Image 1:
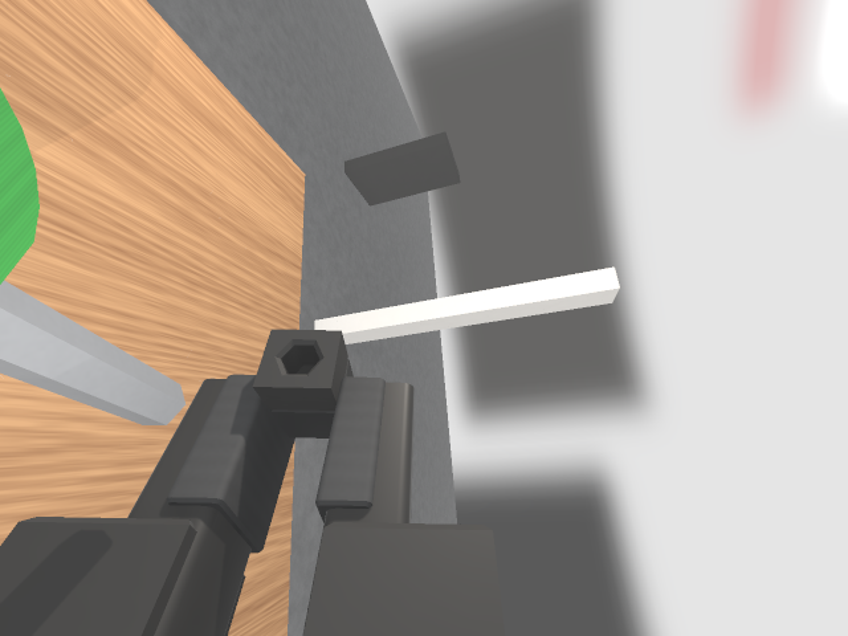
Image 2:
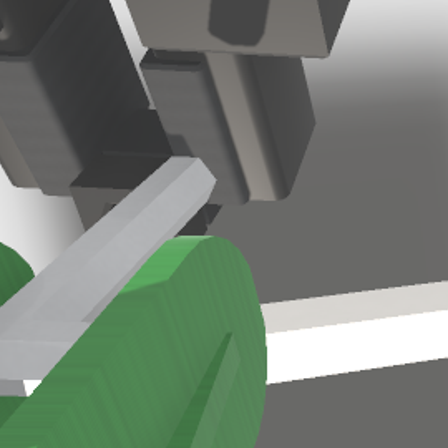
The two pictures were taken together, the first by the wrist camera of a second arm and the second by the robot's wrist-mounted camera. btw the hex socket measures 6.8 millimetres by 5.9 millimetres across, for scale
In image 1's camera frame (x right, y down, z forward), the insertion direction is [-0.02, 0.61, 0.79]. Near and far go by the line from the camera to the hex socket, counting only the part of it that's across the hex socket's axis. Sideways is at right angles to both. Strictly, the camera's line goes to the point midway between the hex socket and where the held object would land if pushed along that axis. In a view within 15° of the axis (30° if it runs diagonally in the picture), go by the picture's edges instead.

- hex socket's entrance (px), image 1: (299, 357)
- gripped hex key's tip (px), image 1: (163, 405)
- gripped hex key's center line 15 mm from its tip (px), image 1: (74, 363)
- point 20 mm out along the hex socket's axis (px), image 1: (262, 275)
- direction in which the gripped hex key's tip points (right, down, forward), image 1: [-0.01, 0.49, 0.87]
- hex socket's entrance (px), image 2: (129, 226)
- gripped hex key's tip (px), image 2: (191, 177)
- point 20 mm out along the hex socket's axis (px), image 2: (61, 317)
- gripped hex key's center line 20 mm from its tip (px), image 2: (117, 249)
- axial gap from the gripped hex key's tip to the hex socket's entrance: 7.3 mm
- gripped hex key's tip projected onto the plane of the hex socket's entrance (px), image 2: (211, 148)
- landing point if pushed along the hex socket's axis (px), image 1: (189, 425)
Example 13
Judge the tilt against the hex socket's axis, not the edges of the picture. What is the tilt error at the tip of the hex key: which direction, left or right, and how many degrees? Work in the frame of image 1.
Right, 7°
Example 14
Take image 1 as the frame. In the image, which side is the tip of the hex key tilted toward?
Right
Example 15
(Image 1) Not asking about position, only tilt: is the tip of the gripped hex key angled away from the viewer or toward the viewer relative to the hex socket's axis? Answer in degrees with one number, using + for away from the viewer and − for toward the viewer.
6
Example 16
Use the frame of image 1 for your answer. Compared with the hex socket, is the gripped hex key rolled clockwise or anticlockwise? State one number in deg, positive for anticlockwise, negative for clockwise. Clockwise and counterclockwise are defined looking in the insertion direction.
0
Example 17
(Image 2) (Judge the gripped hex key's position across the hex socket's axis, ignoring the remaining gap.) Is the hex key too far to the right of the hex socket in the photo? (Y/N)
Y
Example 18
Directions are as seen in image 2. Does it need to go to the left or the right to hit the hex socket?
left
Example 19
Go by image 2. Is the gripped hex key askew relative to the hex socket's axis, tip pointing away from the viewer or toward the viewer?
away
